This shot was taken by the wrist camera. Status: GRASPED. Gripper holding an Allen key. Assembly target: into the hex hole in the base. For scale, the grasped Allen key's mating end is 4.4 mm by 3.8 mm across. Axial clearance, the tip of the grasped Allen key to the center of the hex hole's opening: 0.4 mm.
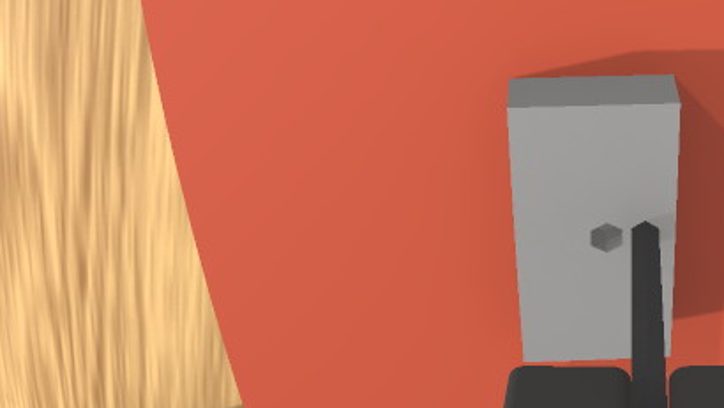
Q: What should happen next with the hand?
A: Tilt the Allen key's tail end 4° right and 7° to the far side, pivoting on its tip. Move the Allen key 5 mm left. Then push it straight in.
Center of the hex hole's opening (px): (606, 237)
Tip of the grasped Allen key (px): (645, 233)
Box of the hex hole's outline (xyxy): [590, 223, 622, 251]
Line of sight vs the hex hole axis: 36°
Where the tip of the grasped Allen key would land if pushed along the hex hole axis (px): (645, 232)
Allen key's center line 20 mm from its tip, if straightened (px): (659, 327)
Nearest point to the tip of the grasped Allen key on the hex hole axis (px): (607, 239)
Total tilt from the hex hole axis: 8°
